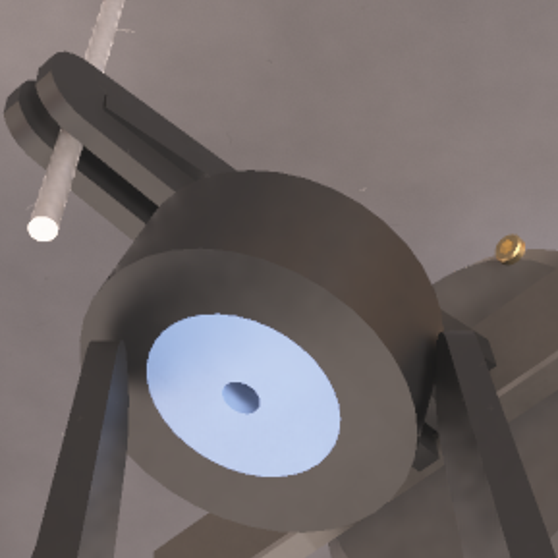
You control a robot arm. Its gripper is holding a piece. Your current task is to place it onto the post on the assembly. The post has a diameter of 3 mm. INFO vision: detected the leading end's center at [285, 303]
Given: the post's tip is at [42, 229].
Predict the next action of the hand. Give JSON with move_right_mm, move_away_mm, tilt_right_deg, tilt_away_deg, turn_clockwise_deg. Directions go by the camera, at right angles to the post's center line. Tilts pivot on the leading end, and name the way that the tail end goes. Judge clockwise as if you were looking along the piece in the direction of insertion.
{"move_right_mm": -25.1, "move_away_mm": -1.5, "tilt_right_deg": 18, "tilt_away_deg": -4, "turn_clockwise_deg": 0}
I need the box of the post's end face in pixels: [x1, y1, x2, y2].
[28, 216, 57, 241]
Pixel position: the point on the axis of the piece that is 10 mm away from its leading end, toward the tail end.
[252, 372]
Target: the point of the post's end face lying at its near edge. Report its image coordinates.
[43, 216]
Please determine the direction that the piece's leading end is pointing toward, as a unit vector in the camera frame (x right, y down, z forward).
[0.31, -0.40, 0.86]
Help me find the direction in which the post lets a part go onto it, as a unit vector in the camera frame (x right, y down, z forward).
[0.00, -0.41, 0.91]
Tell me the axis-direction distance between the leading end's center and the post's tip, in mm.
5.3 mm
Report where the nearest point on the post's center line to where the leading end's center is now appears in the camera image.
[32, 261]
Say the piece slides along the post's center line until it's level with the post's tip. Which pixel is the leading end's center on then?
[284, 270]
